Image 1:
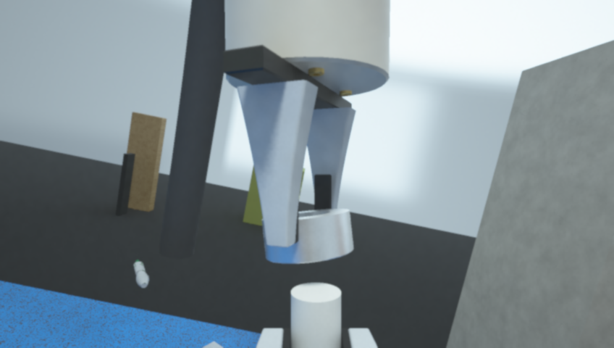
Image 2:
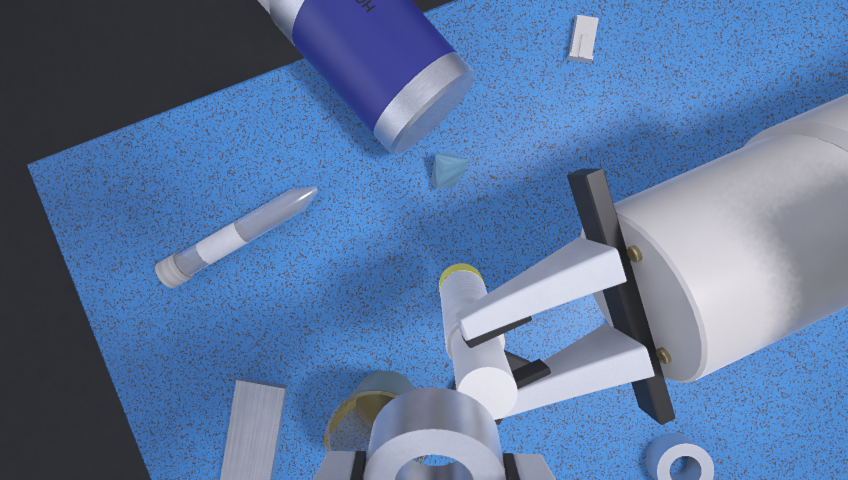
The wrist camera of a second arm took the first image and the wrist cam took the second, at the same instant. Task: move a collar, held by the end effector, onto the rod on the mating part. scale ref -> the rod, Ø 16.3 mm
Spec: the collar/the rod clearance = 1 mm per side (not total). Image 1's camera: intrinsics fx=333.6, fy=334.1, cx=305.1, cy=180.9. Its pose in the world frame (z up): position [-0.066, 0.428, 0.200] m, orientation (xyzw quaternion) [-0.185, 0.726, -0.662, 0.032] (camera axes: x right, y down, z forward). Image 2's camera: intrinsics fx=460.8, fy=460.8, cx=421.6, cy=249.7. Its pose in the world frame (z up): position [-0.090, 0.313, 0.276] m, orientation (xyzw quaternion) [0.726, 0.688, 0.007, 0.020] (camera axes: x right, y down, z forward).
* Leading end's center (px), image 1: [309, 252]
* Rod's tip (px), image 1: [316, 291]
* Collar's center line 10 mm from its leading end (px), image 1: [306, 225]
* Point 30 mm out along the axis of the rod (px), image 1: [316, 199]
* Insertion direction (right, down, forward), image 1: [0.00, 1.00, 0.06]
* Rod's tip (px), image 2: [487, 394]
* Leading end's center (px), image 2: [434, 438]
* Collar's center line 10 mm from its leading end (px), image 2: [434, 470]
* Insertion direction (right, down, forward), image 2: [0.01, -0.25, 0.97]
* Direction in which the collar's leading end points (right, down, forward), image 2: [0.03, -0.37, 0.93]
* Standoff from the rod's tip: 0.85 cm
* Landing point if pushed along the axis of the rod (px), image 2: [434, 419]
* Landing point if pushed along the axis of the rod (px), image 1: [309, 275]
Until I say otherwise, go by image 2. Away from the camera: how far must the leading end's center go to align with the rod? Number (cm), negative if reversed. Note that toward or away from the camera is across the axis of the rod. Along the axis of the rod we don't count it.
-0.56
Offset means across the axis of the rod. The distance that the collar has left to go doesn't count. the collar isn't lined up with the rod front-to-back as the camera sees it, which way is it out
back, away from the camera
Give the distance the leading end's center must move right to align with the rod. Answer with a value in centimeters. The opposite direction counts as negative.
1.52
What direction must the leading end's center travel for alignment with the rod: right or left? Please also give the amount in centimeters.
Right, 1.52 cm
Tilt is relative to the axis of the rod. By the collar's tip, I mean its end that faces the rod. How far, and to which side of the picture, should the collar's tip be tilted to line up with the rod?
2° to the left
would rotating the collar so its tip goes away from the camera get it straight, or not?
yes
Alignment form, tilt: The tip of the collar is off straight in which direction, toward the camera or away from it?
The tip is off straight by 7° toward the camera.
